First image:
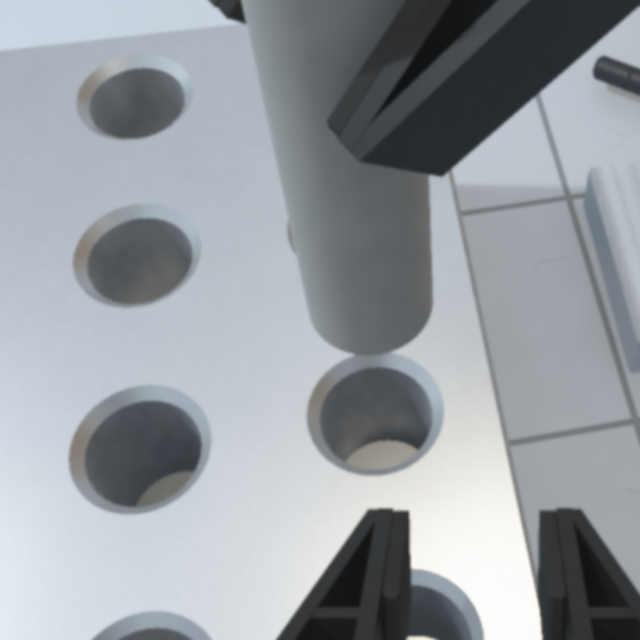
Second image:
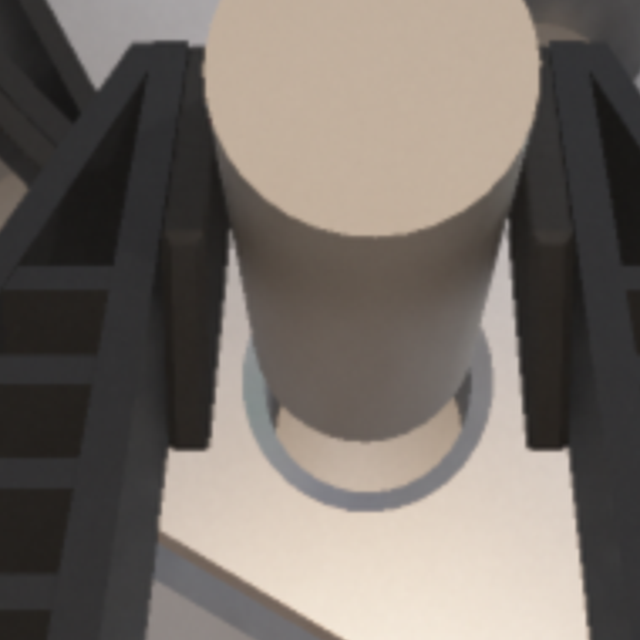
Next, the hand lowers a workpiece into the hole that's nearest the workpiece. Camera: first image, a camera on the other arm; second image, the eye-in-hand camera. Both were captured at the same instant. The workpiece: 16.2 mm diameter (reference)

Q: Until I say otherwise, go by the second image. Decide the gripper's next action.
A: Shift the workpiece 1.5 mm toward the top of the picture. Then push it straight in.
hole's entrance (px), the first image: (375, 411)
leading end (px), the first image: (370, 301)
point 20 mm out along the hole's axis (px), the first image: (366, 348)
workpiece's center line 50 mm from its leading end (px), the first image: (334, 8)
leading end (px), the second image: (364, 324)
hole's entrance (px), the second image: (367, 378)
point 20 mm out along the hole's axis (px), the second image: (366, 332)
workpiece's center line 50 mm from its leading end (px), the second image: (369, 153)
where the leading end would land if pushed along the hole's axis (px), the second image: (365, 396)
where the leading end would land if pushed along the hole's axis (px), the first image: (384, 407)
